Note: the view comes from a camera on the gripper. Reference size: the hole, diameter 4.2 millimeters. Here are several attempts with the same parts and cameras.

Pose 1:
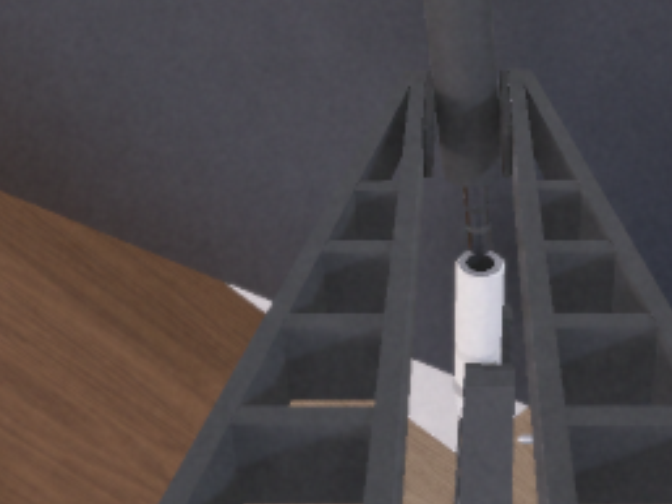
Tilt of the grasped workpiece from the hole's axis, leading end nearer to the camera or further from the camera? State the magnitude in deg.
nearer, 0.1°
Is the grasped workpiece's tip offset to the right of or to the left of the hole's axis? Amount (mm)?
0.0 mm
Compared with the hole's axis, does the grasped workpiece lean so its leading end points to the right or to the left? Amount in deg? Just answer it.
right, 5.5°

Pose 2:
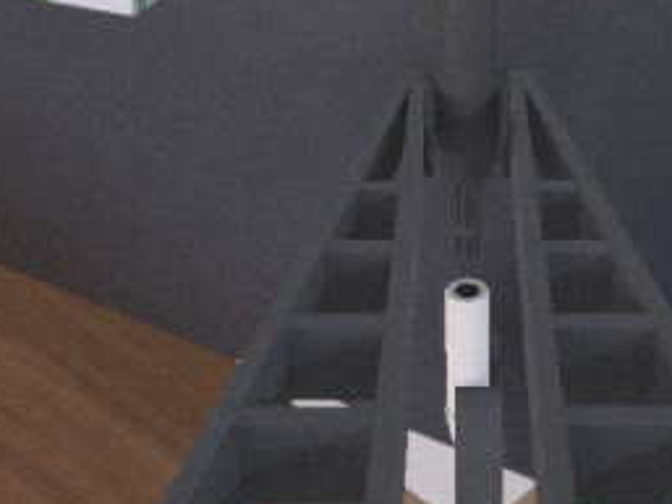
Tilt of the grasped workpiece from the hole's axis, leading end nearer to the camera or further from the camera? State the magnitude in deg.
further, 3.3°
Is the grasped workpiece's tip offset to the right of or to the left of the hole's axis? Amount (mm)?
right, 0.2 mm
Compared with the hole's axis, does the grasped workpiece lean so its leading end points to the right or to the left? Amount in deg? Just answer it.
left, 0.2°

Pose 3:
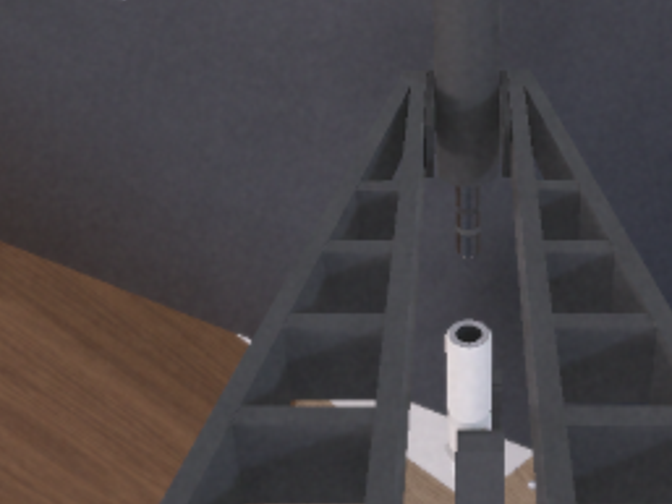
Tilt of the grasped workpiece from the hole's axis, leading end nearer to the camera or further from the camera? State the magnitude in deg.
0.0°
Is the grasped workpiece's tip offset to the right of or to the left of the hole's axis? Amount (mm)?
0.0 mm
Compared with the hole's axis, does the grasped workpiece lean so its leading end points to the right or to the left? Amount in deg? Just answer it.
0.0°

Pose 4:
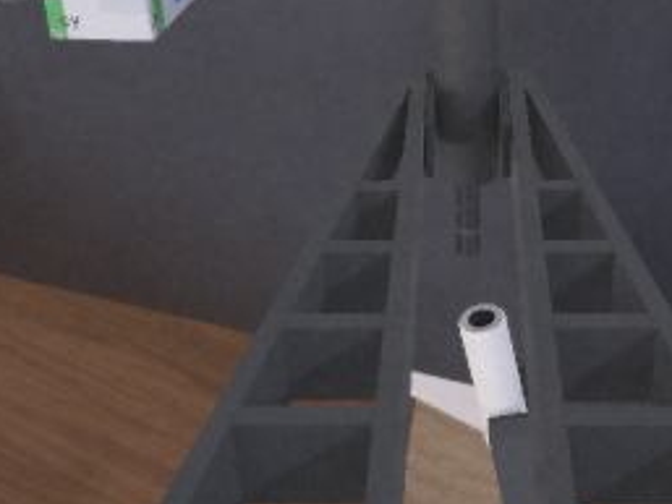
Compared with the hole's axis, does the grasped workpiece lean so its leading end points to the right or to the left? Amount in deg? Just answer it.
left, 10.6°

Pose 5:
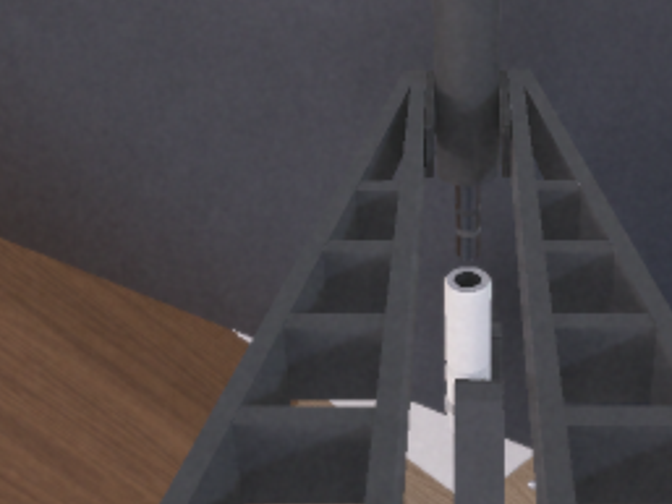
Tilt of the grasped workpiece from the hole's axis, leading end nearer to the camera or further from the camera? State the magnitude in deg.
nearer, 1.2°
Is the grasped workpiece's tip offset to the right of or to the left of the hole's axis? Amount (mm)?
right, 0.1 mm
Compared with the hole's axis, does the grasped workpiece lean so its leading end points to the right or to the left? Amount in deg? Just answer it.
0.0°

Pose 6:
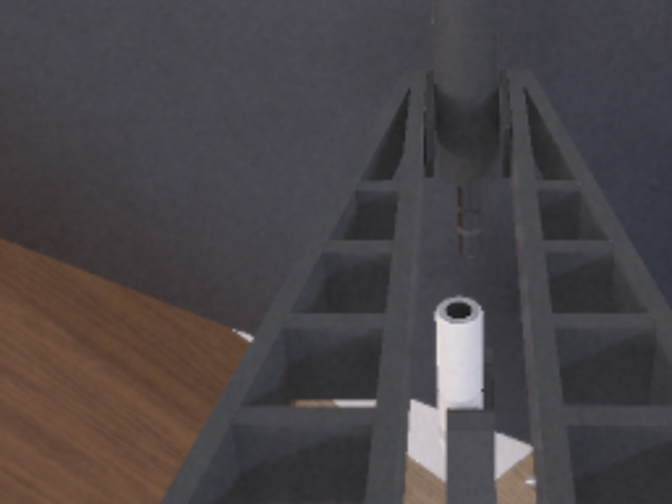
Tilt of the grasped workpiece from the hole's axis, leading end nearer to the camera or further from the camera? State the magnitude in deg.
nearer, 0.6°
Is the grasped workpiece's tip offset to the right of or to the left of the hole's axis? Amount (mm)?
right, 1.9 mm
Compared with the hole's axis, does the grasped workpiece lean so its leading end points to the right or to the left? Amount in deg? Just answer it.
right, 0.7°
